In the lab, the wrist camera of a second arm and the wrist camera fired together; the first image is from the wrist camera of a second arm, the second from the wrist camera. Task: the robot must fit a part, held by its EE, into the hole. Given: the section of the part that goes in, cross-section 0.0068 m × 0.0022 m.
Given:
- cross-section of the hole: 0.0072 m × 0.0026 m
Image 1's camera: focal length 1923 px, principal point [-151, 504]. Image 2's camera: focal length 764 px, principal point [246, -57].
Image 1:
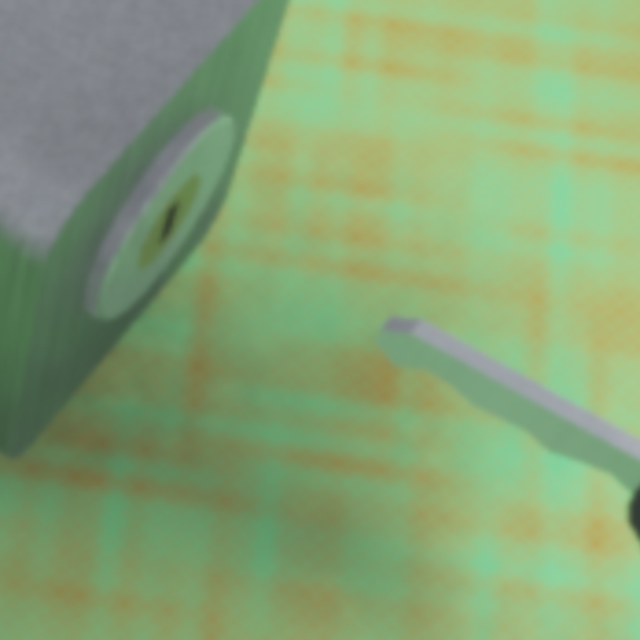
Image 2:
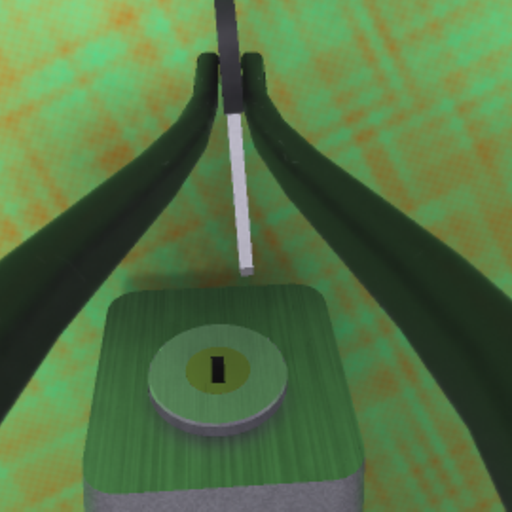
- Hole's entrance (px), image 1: [168, 221]
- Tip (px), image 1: [381, 328]
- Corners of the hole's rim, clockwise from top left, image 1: [180, 196], [170, 232], [157, 246], [167, 211]
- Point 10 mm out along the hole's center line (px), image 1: [241, 266]
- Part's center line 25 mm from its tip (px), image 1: [595, 447]
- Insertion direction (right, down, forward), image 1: [-0.79, -0.55, 0.27]
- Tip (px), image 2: [246, 272]
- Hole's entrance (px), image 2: [217, 369]
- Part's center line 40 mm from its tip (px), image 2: [228, 54]
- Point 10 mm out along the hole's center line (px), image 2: [217, 324]
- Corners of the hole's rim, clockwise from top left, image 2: [210, 356], [223, 356], [225, 382], [211, 383]
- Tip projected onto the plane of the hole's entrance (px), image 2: [246, 412]
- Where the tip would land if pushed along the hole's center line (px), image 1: [160, 193]
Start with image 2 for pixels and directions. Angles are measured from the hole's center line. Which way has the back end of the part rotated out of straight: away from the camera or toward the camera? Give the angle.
Away from the camera, 1.7°
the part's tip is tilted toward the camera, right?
yes
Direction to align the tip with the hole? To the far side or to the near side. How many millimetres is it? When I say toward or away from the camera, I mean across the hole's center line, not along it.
Far side, 10.8 mm
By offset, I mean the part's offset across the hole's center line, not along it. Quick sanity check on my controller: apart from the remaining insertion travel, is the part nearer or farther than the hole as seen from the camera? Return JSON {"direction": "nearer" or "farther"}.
{"direction": "nearer"}
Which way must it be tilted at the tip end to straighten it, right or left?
left
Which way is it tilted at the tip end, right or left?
right
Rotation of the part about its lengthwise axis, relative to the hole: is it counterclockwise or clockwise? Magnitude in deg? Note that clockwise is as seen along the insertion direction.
Clockwise, 0.4°
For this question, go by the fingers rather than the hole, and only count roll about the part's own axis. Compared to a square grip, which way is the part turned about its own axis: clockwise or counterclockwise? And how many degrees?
Counterclockwise, 2.3°
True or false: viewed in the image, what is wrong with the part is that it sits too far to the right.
True
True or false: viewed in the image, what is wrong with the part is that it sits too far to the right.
True
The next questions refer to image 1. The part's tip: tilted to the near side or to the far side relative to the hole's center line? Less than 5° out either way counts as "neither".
neither
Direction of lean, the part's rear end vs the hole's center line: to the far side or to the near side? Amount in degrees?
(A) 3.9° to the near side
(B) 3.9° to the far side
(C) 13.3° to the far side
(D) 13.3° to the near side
B
